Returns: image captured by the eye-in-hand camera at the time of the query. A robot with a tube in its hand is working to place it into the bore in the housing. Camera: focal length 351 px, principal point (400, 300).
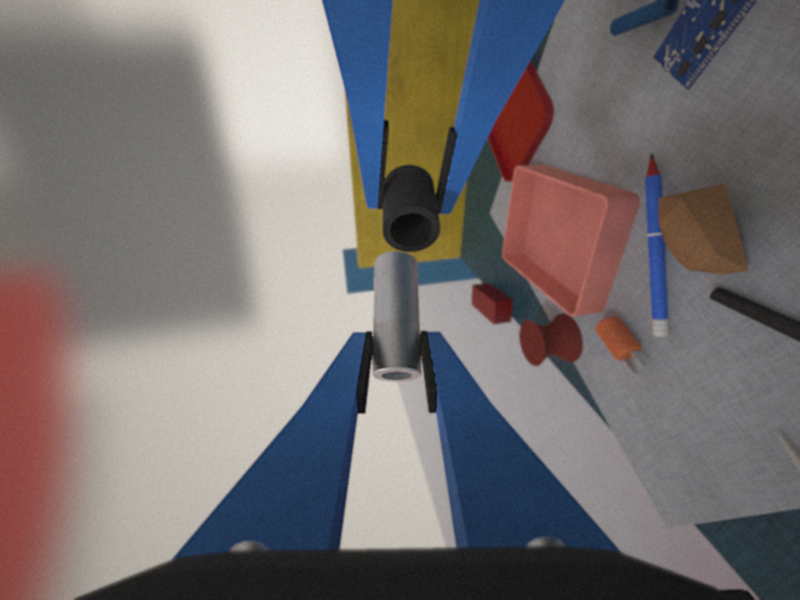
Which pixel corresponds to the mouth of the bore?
(411, 230)
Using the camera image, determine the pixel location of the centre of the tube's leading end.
(396, 263)
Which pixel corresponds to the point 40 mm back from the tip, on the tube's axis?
(396, 356)
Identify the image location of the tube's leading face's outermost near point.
(394, 251)
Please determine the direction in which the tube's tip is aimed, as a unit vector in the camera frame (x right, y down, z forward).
[-0.01, -0.89, 0.46]
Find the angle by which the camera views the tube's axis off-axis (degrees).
57°
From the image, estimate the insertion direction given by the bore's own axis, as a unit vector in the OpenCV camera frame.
[-0.03, -0.78, 0.63]
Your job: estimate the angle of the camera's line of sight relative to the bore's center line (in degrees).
40°
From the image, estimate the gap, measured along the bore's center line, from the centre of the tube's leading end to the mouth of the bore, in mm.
12.2 mm
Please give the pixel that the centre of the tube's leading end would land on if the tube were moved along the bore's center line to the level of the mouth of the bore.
(395, 244)
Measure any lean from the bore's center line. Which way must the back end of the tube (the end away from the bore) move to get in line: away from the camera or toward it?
Toward it
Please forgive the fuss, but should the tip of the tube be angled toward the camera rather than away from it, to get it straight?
No
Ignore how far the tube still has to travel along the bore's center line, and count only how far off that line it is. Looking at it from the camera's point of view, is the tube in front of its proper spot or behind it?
behind
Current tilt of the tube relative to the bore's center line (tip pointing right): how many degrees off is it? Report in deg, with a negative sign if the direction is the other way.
+1
